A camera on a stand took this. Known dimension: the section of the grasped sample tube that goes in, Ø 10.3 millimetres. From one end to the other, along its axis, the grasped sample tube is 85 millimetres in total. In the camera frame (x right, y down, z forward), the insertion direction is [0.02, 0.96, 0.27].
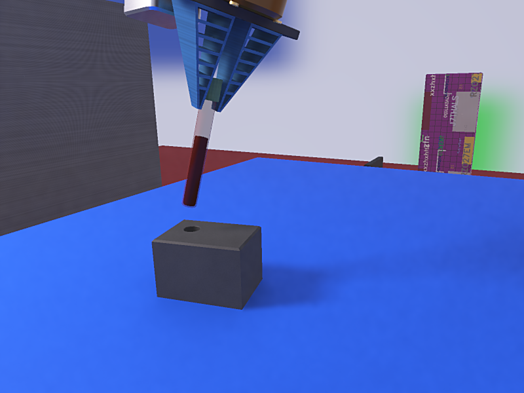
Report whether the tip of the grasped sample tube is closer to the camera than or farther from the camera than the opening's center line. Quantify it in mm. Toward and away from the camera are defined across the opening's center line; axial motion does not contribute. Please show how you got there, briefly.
Tip at (188, 205), opening at (192, 228)
Gap along the axis ≈ 18.3 mm
Pushed straight in, it lands at (190, 230)
Its miss has a component of 1.9 px closer to the camera
Scale that way ≈ 0.49 px/mm
Offset = 1.9 / 0.49 = 3.9 mm
=> 3.9 mm closer
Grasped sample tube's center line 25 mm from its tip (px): (195, 170)
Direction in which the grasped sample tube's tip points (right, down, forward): [-0.22, 0.94, 0.27]
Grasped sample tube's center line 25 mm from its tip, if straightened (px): (186, 169)
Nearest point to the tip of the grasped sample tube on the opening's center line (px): (190, 203)
